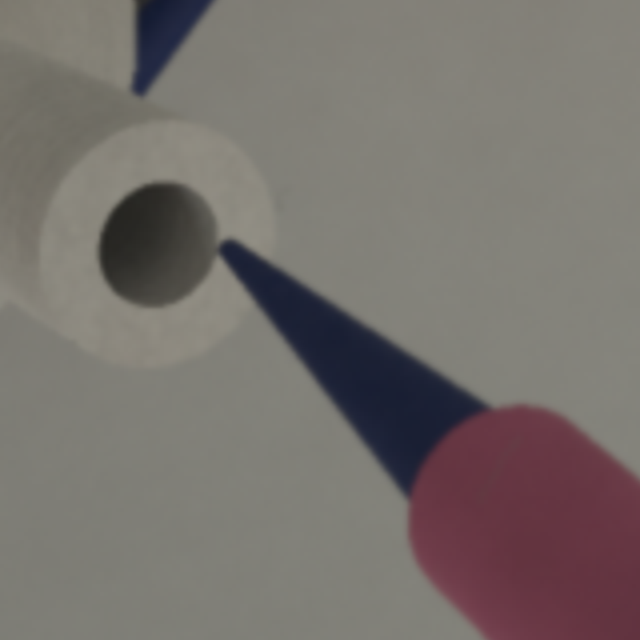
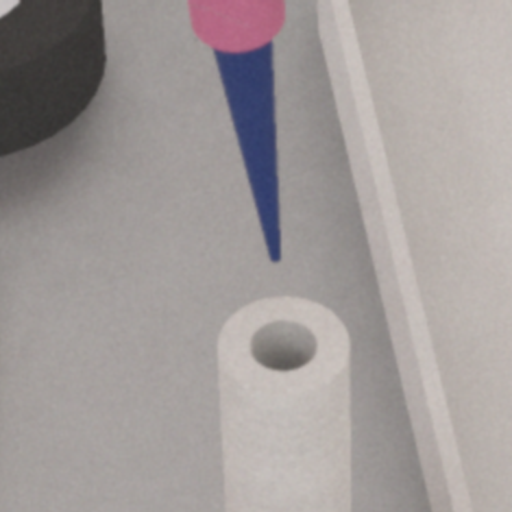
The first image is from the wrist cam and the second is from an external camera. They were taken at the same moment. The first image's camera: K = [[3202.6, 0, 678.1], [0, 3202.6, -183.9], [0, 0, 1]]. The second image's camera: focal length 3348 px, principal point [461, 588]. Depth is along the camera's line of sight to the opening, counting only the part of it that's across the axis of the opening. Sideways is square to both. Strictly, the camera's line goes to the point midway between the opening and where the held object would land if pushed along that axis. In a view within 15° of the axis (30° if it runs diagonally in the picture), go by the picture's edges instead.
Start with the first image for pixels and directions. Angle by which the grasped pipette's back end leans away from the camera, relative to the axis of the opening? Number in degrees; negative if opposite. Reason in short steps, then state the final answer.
If it were straight, the grasped pipette would be seen about 27° from end-on
It's seen about 26° from end-on
Its back end leans 27 - 26 = 1° nearer to the camera, so its tip points further from the camera
So: -1
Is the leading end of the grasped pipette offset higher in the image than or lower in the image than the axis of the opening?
higher
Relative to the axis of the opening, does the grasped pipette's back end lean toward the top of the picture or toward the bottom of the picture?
down
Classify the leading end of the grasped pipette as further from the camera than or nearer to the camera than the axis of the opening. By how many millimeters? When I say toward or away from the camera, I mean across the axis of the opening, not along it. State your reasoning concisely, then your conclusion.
The first image: tip at [229, 249], opening at [159, 244]
The second image: tip at [275, 258], opening at [283, 345]
Let g be the gap along the axis, d the offset away from the first image's camera, and s the offset downward in the first image
s ≈ -1.5 mm
In the first image it looks 3.3 mm out along the axis: 0.43 g + 0.9 d + 0.01 s = 3.3
In the second image it looks 8.9 mm out along the axis: 0.66 g - 0.39 d - 0.64 s = 8.9
Solving: g = 11.1 mm, d = -1.6 mm
So: nearer, 1.6 mm
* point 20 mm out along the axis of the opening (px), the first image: [310, 328]
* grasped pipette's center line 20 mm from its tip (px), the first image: [366, 376]
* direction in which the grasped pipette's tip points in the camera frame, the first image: [-0.44, -0.18, 0.88]
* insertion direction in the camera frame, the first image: [-0.51, -0.09, 0.85]
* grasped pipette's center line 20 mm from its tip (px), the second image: [255, 130]
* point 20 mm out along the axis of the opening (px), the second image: [279, 211]
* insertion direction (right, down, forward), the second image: [-0.02, 0.61, 0.79]
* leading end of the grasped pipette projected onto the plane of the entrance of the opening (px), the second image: [277, 330]
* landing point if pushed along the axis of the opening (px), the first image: [150, 207]
